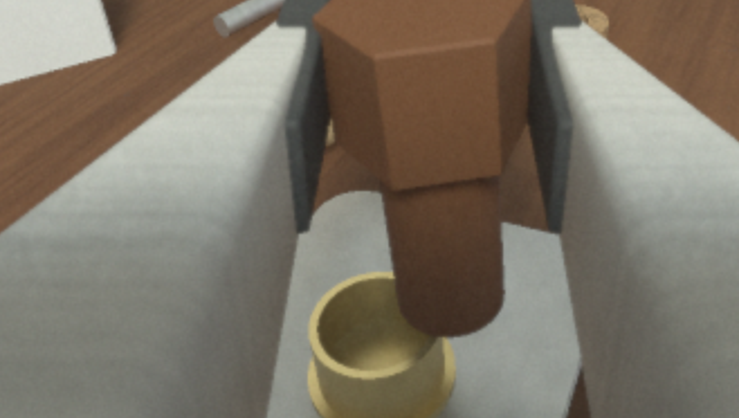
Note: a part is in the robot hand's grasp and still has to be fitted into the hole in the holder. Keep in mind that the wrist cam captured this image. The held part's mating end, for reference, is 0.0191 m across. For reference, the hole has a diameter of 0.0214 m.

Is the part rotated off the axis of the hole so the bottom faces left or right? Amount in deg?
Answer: 1.3° right
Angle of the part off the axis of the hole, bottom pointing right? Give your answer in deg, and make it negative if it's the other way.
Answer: 1.3
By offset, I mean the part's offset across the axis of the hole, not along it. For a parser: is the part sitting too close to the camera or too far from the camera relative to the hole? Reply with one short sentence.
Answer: It is too close to the camera.
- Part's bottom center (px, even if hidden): x=451, y=301
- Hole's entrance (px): x=375, y=321
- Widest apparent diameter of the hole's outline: 117 px
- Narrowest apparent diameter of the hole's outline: 91 px
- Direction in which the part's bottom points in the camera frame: [0.08, 0.85, 0.53]
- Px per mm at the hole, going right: 5.4
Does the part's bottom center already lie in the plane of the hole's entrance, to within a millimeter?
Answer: No
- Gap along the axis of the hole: 6.2 mm
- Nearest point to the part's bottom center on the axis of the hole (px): x=371, y=298
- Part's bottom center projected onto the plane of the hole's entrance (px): x=453, y=325
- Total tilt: 1.3°
